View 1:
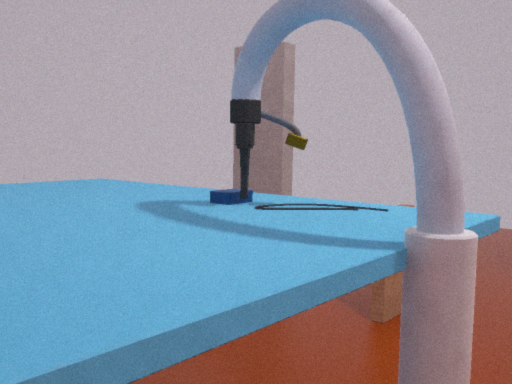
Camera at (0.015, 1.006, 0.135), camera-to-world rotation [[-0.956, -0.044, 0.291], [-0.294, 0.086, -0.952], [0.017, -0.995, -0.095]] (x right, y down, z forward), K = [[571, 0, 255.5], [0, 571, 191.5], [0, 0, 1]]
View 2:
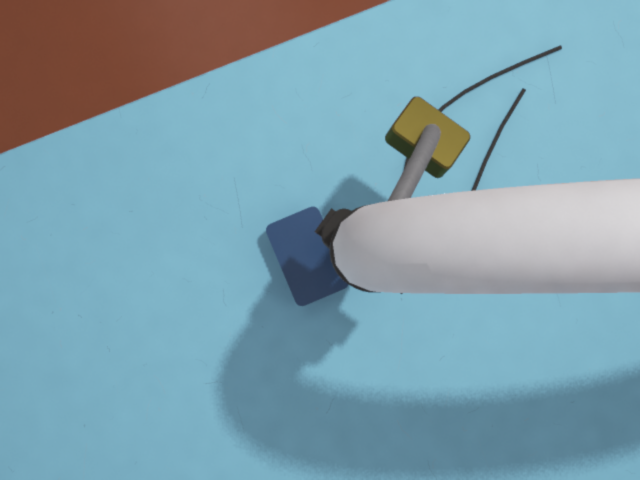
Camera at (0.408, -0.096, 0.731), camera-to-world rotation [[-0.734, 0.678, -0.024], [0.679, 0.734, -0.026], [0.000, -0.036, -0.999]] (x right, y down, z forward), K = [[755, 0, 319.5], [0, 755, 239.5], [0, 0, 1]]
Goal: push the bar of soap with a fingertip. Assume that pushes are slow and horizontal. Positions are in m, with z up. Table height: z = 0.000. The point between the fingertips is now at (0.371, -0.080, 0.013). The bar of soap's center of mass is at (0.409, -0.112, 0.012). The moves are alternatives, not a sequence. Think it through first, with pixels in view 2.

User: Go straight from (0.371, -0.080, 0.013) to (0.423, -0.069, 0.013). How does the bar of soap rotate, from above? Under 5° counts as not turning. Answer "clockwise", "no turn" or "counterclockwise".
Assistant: Center of mass: (307, 256)
Path: (359, 253) to (327, 298)
Looking along the push, its line passes 0.039 m left of the center of mass.
Pushing on the left turns it clockwise.
Answer: clockwise

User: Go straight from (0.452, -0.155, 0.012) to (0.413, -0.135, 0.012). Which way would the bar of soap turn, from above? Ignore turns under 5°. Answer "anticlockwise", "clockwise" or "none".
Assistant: Center of mass: (307, 256)
Path: (243, 253) to (288, 241)
Looking along the push, its line passes 0.019 m left of the center of mass.
Pushing on the left turns it clockwise.
Answer: clockwise
